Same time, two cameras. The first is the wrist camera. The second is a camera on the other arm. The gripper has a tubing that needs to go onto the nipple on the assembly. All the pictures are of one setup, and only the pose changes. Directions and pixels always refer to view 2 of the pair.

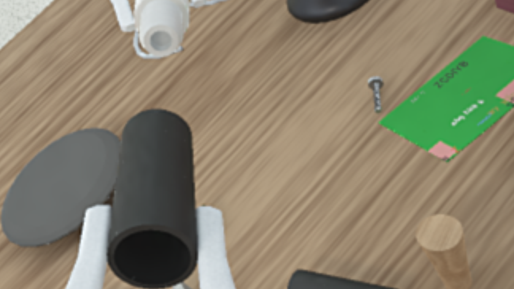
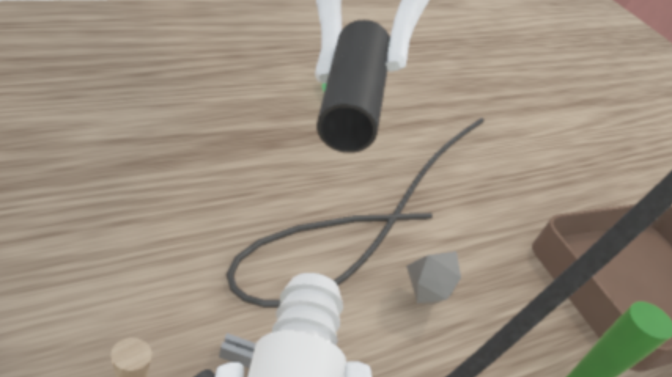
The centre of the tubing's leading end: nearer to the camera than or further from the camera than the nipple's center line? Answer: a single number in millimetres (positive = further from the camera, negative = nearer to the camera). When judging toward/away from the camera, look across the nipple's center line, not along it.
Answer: 0.0
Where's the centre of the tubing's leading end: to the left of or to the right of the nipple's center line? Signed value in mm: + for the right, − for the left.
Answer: 0.0
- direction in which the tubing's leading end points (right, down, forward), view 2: [-0.18, 0.82, -0.54]

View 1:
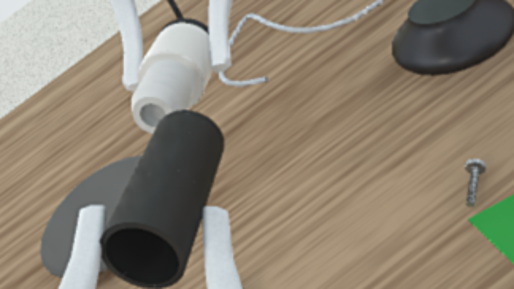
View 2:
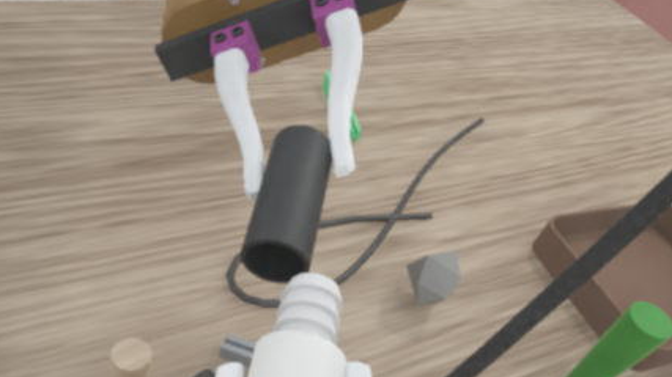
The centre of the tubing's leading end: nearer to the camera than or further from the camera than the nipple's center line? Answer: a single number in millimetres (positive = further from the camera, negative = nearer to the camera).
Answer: 6.3
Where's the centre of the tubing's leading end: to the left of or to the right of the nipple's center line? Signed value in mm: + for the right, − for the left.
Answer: -12.9
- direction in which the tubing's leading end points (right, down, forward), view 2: [-0.18, 0.83, -0.53]

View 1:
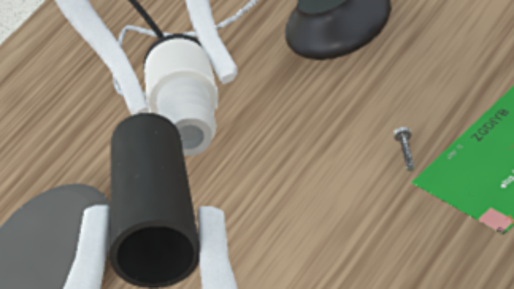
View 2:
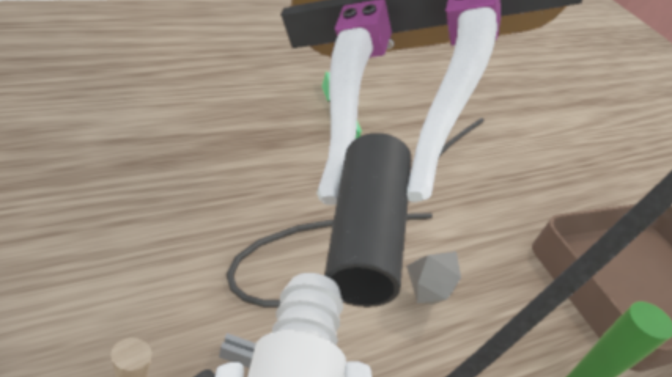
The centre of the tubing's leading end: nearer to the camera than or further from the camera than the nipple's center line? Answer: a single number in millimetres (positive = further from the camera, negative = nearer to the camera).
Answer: -3.7
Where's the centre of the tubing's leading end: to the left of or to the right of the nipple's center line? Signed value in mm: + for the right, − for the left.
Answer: 12.8
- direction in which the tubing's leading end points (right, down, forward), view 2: [-0.16, 0.84, -0.51]

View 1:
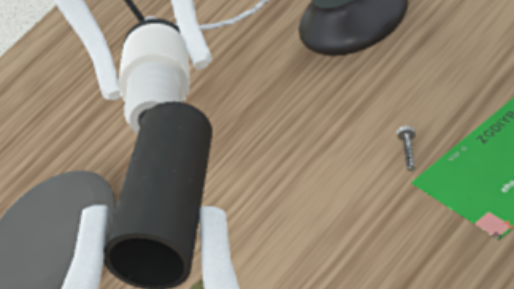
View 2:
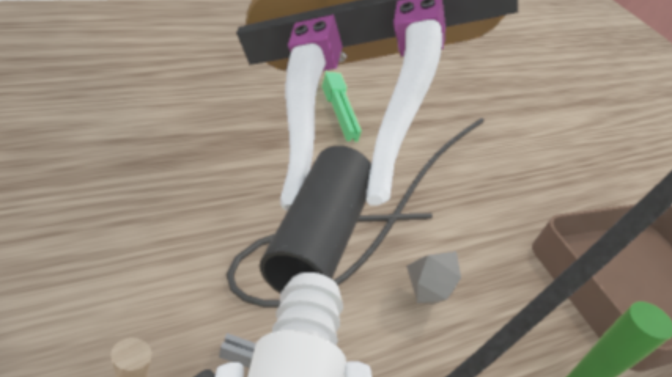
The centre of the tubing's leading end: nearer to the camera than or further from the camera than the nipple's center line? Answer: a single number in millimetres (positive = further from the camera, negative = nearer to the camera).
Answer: 3.4
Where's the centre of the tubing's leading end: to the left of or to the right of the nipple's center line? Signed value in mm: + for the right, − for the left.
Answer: -6.7
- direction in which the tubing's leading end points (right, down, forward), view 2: [-0.35, 0.75, -0.56]

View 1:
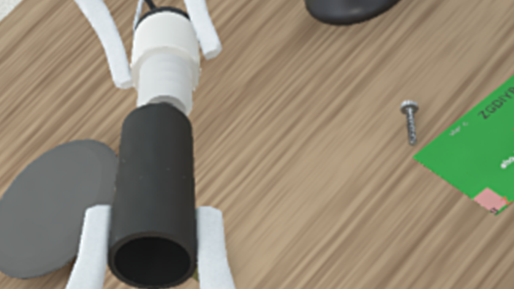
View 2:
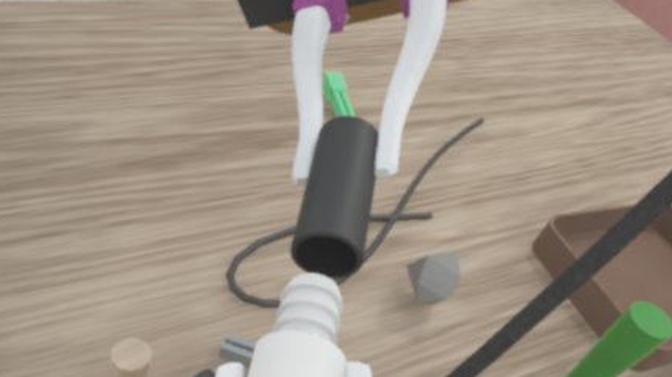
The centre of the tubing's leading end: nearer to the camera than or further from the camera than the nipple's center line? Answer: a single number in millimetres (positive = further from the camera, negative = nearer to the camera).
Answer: -1.7
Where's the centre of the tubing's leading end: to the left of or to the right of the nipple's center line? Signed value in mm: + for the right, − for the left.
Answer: 1.6
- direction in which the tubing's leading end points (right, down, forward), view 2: [-0.18, 0.82, -0.54]
